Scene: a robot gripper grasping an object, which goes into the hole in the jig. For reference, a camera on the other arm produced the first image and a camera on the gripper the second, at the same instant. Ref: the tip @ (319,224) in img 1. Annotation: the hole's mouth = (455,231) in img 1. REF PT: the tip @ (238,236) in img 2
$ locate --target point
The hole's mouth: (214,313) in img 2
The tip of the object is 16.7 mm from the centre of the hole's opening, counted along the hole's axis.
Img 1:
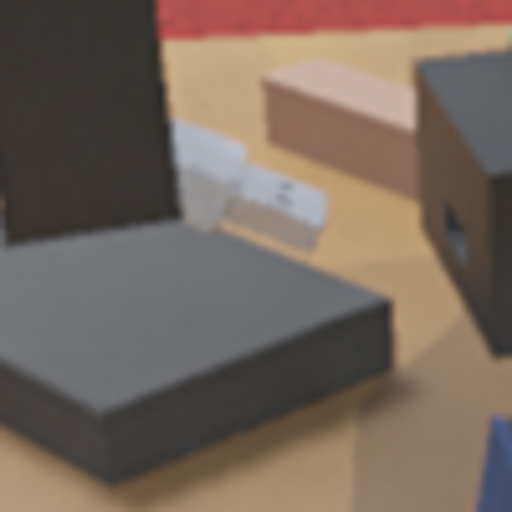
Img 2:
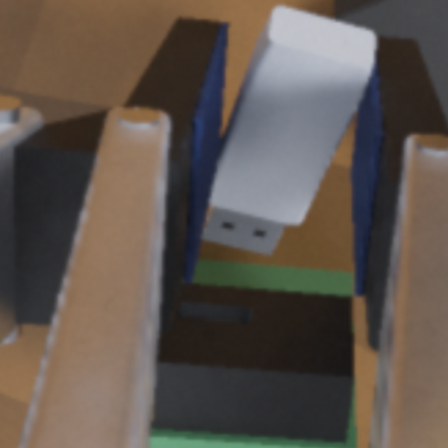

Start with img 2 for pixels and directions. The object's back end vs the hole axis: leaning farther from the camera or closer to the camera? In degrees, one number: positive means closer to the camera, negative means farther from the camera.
27
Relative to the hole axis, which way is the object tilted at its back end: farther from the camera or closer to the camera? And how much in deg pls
closer, 27°
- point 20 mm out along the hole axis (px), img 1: (299,251)
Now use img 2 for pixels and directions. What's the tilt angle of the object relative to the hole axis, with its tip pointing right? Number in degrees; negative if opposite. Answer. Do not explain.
-10
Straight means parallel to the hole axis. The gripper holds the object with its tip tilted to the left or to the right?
The tip is tilted to the left.
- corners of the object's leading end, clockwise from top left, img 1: (328,193), (324,225), (311,256), (315,224)
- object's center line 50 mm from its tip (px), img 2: (321,41)
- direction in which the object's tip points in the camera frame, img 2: [-0.30, 0.61, 0.73]
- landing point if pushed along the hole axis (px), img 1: (449,208)
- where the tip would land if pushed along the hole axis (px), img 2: (231,320)
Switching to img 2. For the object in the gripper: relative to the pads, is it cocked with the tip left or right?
left
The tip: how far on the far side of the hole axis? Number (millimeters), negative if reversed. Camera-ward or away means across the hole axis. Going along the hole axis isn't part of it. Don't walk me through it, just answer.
-2
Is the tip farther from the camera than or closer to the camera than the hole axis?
closer
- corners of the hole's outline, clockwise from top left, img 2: (180,302), (252,307), (250,324), (176,318)
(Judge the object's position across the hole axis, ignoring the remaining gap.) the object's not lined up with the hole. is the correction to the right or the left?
to the left
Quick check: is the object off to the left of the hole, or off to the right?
It's off to the right.
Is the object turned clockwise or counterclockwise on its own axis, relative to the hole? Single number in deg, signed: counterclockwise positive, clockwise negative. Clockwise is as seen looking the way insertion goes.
0
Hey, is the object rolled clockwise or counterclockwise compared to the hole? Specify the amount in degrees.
0°
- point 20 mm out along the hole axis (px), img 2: (221,212)
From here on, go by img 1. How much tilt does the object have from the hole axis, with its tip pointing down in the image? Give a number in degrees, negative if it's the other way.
28
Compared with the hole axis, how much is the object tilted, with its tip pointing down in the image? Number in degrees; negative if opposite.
28
